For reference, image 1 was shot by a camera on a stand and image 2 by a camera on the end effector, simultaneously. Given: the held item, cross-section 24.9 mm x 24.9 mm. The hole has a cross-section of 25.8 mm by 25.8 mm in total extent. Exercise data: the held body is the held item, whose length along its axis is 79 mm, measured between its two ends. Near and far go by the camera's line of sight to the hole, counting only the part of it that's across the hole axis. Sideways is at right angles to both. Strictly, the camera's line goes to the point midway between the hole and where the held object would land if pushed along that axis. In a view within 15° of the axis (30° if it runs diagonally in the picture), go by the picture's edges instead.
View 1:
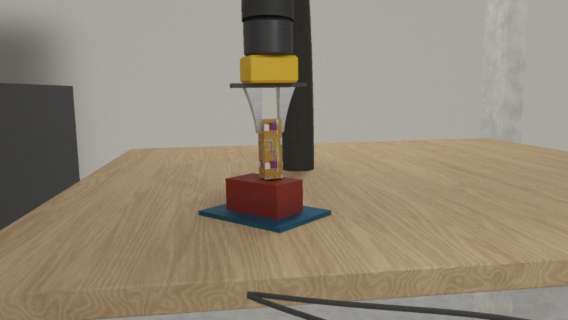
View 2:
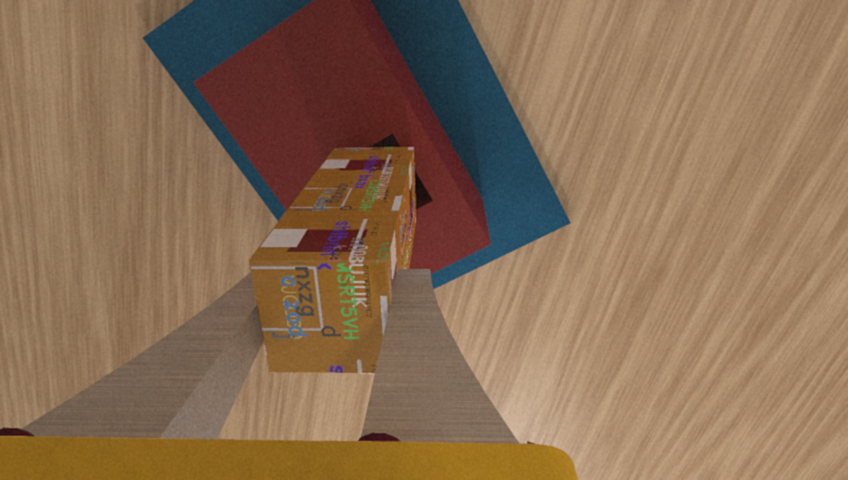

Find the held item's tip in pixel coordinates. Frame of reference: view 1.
(270, 177)

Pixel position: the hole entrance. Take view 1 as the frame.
(271, 179)

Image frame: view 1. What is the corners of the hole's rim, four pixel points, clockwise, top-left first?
(258, 179), (270, 176), (284, 178), (272, 181)

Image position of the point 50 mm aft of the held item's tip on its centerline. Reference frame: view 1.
(269, 140)

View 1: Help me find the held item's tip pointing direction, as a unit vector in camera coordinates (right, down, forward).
[0.02, 0.99, 0.14]

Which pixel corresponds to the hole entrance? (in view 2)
(379, 186)

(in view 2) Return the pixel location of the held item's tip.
(376, 184)

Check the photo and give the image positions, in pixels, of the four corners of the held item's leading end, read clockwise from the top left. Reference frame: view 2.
(336, 148), (412, 147), (414, 218), (343, 219)

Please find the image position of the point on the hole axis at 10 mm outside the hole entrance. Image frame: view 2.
(376, 196)

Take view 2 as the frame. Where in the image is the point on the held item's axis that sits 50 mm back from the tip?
(350, 252)

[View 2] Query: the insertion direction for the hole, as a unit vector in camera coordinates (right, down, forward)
[0.04, -0.42, 0.91]

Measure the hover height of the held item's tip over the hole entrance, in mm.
2.2 mm

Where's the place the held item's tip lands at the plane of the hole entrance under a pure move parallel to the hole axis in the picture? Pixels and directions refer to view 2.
(377, 182)

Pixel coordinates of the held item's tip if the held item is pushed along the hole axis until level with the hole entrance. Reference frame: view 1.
(270, 179)

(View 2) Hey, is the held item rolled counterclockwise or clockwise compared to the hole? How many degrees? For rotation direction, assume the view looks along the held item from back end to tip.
clockwise, 29°

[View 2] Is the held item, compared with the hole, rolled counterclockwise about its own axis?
no

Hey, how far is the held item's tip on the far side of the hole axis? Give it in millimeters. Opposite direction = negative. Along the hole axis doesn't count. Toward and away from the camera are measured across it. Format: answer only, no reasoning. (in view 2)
-1.0

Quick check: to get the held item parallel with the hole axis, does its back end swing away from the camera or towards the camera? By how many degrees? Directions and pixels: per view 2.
0°

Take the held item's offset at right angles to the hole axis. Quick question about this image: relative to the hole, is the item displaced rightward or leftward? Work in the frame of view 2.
It's displaced leftward.

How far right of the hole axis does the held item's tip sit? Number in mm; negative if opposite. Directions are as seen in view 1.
-1.1
